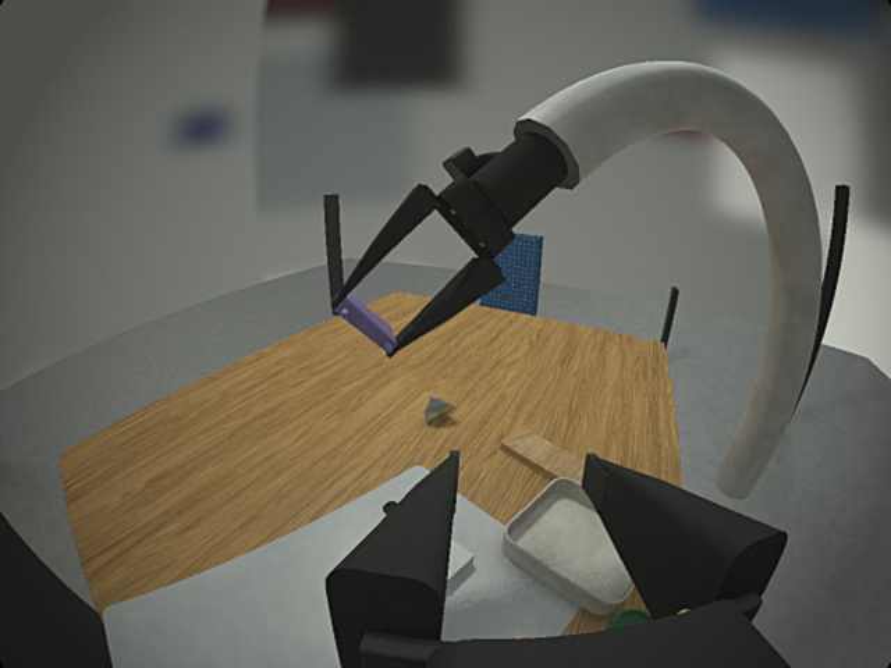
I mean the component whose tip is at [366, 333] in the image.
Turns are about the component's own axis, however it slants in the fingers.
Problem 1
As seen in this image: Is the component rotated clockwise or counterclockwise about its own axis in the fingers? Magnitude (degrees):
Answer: 4 degrees counterclockwise
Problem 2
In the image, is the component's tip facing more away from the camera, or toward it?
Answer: Toward
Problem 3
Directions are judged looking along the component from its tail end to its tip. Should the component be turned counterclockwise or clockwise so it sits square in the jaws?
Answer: Counterclockwise
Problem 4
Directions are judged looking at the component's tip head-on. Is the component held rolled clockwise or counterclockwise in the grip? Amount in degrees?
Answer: 4 degrees counterclockwise
